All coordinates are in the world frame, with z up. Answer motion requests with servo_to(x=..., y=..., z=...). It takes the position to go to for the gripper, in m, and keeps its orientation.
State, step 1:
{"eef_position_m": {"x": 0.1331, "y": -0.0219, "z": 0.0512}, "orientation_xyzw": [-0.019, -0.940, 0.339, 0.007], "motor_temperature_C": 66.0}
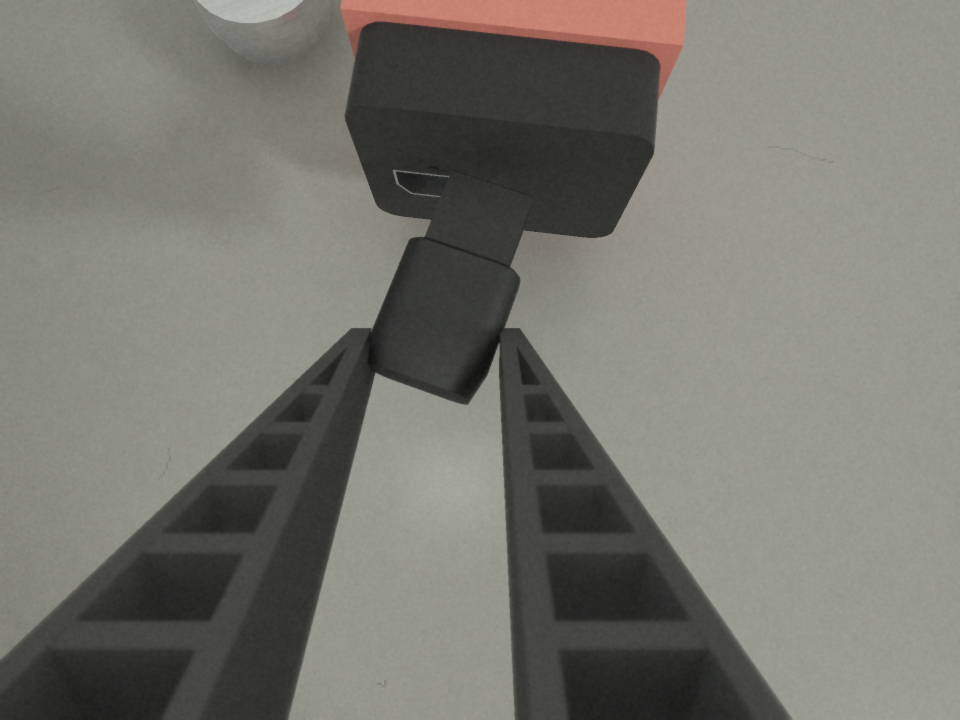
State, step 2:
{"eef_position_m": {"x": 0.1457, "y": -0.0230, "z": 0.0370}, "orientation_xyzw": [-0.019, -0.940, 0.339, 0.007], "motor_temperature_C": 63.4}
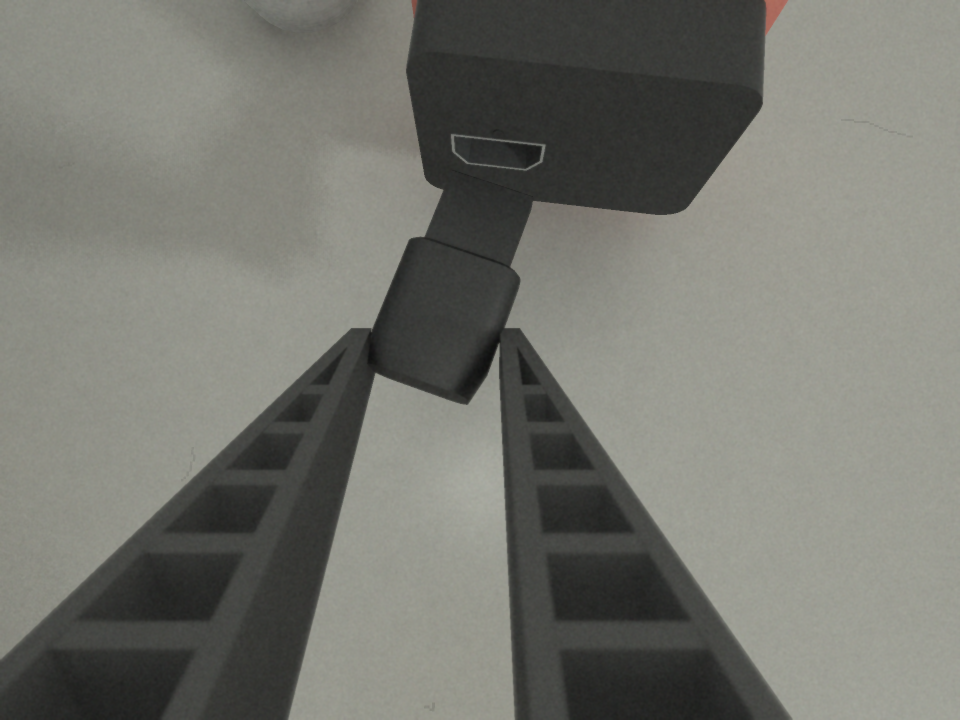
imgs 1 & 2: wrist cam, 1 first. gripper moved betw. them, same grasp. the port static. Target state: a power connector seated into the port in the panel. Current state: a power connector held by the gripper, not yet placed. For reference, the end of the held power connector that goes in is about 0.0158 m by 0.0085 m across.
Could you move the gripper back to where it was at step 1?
servo_to(x=0.1331, y=-0.0219, z=0.0512)
